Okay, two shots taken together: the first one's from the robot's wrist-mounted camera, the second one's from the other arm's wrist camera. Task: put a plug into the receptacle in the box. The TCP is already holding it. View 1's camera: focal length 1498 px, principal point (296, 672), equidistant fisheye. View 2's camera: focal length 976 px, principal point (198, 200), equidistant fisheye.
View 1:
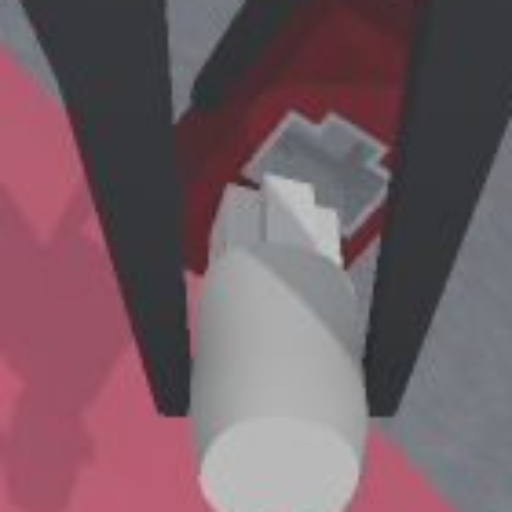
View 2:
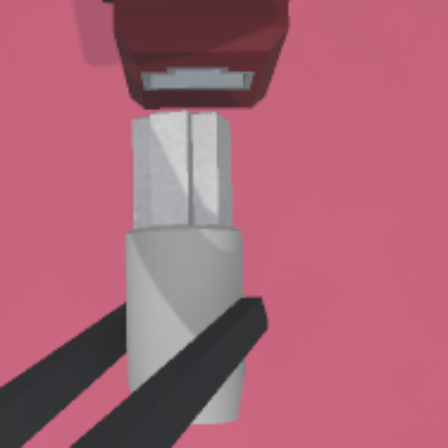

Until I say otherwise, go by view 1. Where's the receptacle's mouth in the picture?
(320, 175)

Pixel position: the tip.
(273, 221)

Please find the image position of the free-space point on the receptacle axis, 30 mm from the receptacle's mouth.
(331, 344)

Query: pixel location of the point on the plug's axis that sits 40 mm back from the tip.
(279, 476)

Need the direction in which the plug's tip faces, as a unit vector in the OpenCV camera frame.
[-0.02, -0.75, 0.66]

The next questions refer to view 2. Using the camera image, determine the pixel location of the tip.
(181, 118)

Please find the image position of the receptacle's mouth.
(197, 80)

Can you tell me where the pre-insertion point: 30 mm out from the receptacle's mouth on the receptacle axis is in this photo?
(200, 314)

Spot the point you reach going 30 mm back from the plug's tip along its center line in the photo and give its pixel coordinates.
(185, 343)

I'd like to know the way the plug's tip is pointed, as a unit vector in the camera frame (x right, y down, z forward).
[-0.02, -0.99, 0.12]

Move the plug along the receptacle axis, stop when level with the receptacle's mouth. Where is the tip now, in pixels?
(181, 91)

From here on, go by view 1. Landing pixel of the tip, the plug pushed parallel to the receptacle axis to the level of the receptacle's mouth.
(272, 202)

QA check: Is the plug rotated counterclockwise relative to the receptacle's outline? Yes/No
Yes

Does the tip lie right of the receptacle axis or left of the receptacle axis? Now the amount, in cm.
Left, 0.5 cm

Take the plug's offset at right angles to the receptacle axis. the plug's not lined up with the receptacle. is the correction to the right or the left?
to the right

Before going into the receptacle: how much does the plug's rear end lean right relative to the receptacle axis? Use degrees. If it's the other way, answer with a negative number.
0

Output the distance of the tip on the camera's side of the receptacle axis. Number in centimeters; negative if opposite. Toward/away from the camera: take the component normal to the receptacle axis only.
-0.3

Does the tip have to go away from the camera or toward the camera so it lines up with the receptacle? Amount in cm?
Toward, 0.3 cm

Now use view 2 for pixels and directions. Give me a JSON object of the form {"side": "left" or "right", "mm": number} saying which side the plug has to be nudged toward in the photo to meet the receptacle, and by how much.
{"side": "right", "mm": 2}

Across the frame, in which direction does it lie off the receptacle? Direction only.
left

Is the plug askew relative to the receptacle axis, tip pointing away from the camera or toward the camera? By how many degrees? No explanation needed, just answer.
0°
